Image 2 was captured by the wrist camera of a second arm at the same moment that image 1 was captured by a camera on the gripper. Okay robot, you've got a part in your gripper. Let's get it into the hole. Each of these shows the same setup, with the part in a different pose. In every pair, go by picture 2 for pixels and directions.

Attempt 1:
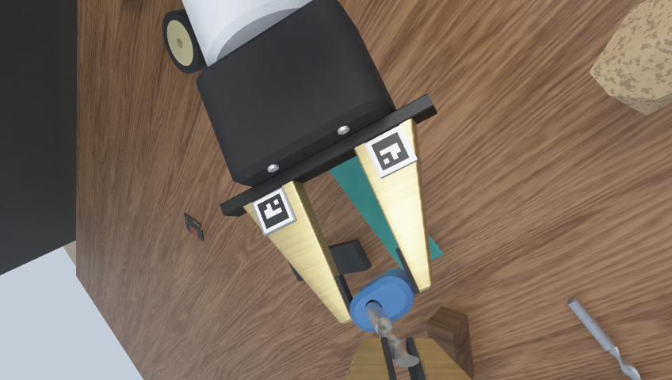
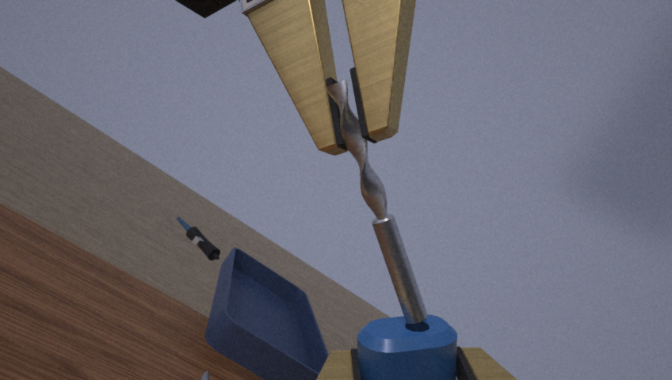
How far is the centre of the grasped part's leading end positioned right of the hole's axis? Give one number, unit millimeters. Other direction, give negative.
0

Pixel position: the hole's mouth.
(417, 325)

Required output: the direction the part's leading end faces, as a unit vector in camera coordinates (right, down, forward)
[0.33, 0.94, 0.12]

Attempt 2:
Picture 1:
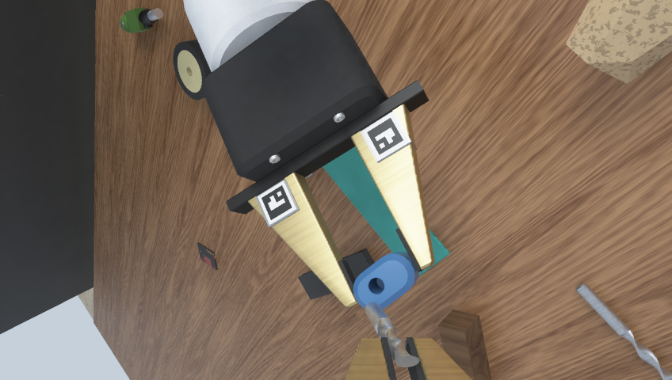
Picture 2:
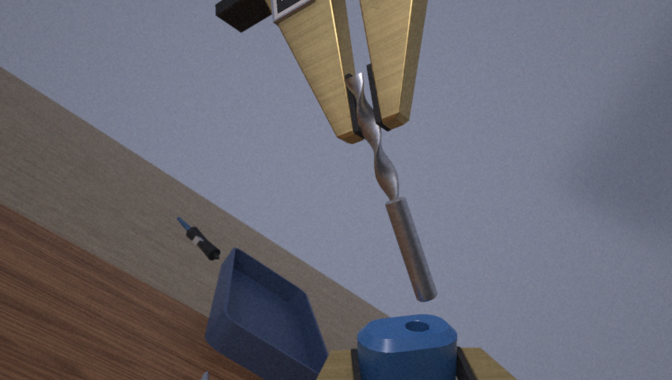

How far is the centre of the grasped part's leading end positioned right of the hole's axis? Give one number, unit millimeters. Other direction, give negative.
3

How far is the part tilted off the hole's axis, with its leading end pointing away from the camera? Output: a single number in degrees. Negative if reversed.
-6

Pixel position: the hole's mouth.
(417, 325)

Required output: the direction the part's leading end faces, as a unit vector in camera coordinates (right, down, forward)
[0.32, 0.95, 0.01]

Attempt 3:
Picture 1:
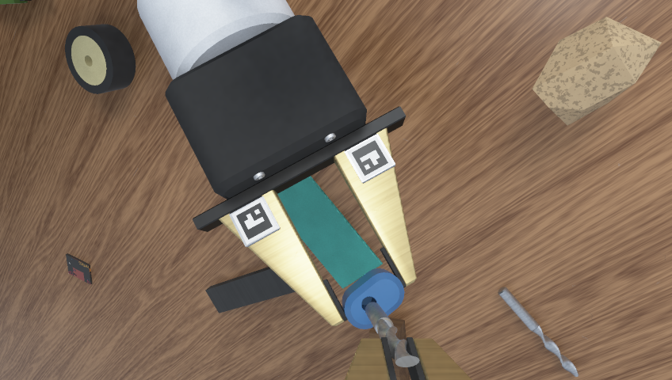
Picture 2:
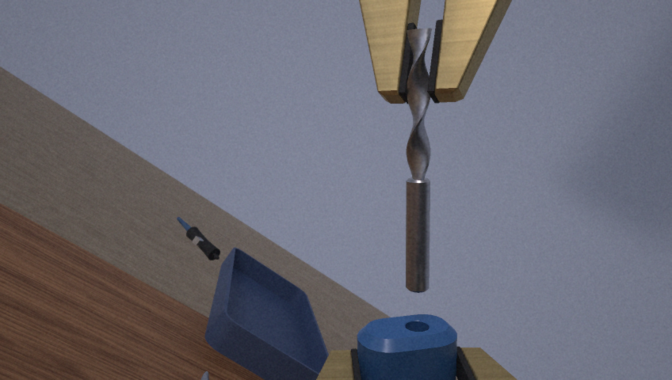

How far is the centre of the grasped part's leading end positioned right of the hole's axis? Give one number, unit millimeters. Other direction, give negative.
0

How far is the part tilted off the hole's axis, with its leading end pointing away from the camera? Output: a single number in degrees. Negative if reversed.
0

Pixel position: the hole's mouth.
(417, 325)

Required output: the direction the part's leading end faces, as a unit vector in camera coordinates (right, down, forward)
[0.03, 0.98, 0.17]

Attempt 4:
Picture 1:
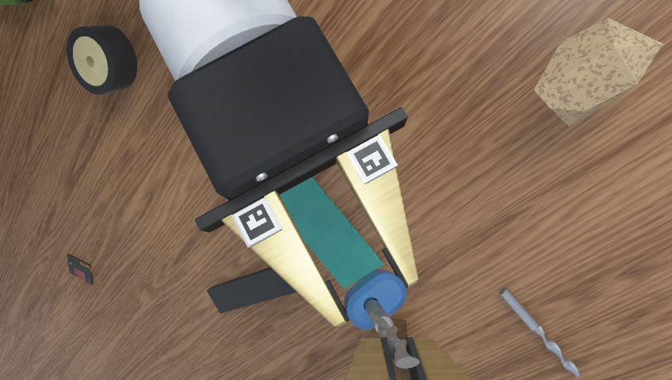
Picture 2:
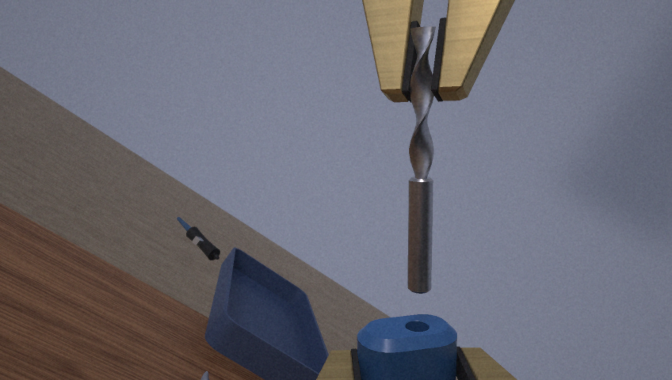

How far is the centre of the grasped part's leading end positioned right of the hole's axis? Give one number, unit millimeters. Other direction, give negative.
1

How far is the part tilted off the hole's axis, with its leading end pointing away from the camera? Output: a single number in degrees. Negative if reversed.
-1

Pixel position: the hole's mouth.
(417, 325)

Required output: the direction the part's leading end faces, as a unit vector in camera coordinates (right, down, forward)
[0.02, 0.99, 0.16]

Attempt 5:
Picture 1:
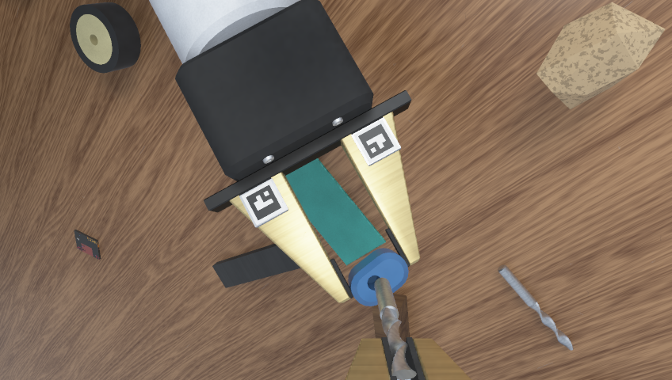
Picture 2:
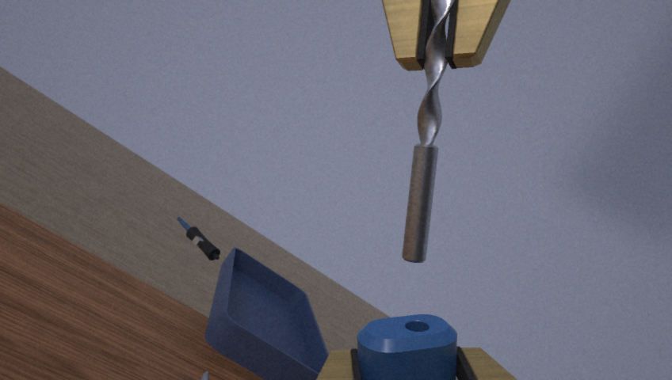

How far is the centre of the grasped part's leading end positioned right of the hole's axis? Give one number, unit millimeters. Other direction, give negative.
-1

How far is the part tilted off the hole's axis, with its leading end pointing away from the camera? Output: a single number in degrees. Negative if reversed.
-7

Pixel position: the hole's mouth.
(417, 325)

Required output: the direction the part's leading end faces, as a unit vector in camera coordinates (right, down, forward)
[-0.10, 0.99, 0.08]
